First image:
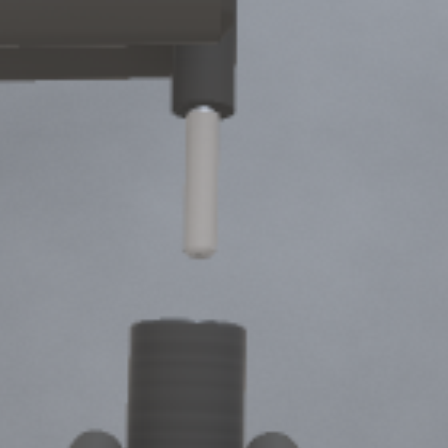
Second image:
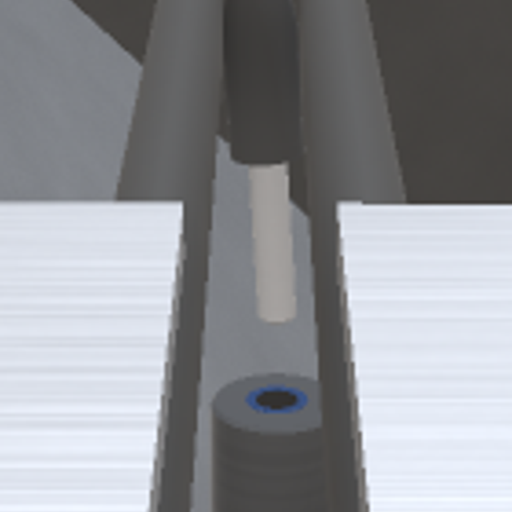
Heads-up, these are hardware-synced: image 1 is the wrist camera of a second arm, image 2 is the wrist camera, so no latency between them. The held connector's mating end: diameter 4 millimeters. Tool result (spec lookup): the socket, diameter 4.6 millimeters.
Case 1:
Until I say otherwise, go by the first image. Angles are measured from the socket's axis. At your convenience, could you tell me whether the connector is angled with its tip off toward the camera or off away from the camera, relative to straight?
Toward

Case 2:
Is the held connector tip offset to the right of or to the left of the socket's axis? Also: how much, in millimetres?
Right, 1 mm
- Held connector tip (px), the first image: [199, 256]
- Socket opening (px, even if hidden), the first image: [188, 325]
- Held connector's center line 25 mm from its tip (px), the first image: [204, 55]
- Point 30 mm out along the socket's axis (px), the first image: [196, 78]
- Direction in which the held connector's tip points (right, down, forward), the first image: [-0.02, 0.99, -0.17]
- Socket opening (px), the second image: [276, 399]
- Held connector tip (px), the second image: [277, 319]
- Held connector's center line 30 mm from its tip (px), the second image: [260, 41]
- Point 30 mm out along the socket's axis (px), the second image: [278, 123]
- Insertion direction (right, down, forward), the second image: [-0.01, 0.99, 0.15]
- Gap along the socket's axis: 8 mm
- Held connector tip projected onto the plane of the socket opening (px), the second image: [277, 395]
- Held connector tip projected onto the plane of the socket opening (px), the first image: [197, 326]
